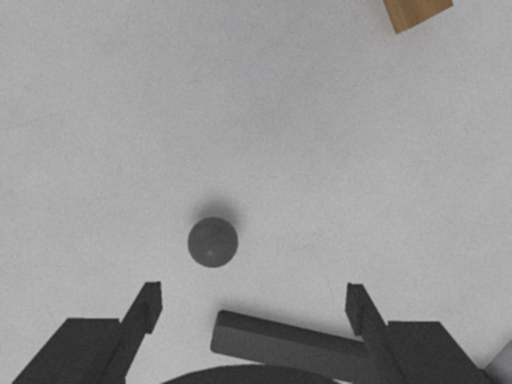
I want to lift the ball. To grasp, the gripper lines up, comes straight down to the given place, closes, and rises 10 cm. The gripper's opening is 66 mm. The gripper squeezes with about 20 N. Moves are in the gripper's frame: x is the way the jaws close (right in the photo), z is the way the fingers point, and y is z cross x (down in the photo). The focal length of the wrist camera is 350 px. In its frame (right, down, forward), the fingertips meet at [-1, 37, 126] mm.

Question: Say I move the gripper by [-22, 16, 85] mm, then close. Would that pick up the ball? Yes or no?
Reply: Yes
